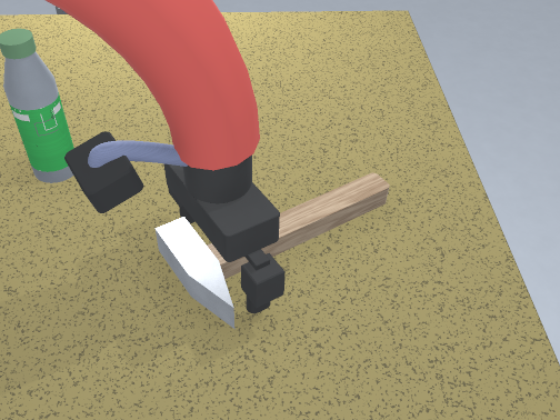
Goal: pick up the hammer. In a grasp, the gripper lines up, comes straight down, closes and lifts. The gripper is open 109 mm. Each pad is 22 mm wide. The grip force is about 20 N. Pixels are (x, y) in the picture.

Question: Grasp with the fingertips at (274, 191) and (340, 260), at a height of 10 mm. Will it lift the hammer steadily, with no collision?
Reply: No
